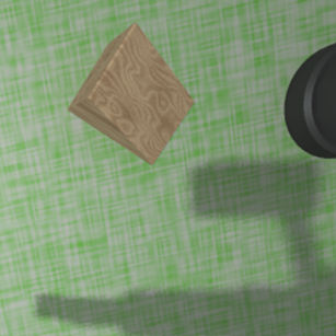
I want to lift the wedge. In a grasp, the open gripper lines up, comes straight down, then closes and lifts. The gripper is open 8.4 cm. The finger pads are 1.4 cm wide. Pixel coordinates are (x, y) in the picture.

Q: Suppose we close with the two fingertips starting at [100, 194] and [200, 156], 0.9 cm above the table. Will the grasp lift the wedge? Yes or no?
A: No
